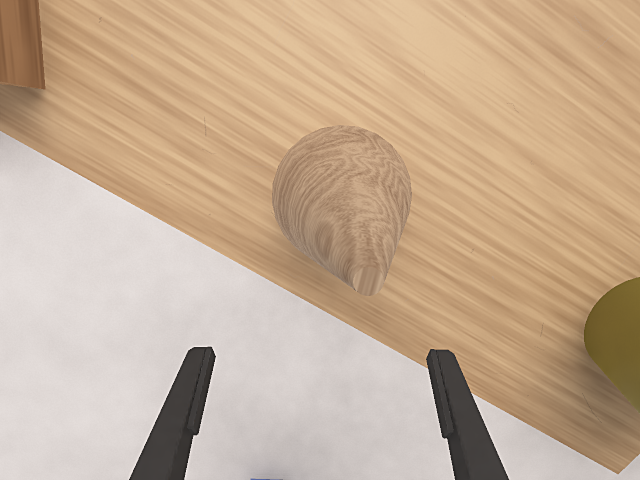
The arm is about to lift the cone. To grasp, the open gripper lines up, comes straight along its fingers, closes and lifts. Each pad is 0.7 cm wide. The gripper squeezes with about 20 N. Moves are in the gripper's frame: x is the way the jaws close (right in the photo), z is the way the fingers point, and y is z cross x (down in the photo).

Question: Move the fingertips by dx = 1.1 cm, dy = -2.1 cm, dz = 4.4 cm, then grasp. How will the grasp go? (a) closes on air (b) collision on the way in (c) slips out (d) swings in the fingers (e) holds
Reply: e

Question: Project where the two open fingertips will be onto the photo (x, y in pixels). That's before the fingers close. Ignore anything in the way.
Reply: [255, 218] and [445, 219]
